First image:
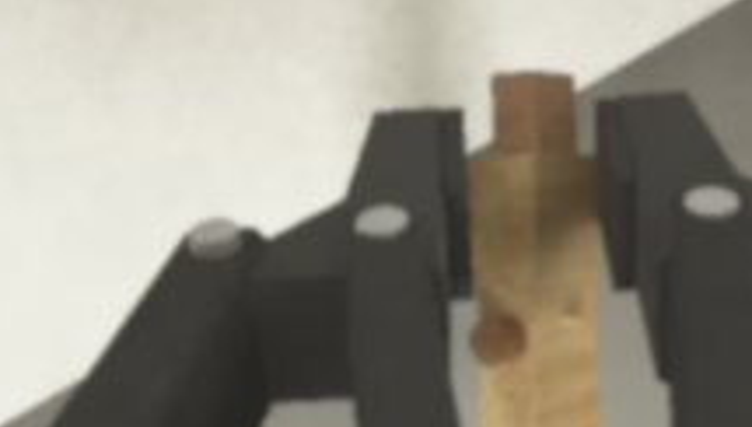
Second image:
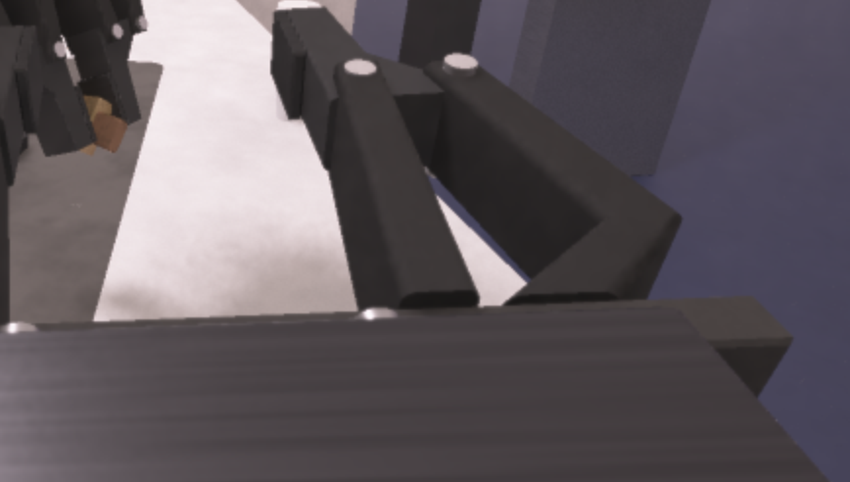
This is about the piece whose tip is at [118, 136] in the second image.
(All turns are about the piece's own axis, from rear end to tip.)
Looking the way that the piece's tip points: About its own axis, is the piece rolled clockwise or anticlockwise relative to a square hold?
anticlockwise

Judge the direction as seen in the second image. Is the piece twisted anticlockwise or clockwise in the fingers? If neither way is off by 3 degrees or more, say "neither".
clockwise

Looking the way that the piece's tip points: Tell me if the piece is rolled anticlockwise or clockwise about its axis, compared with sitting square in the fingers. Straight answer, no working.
anticlockwise
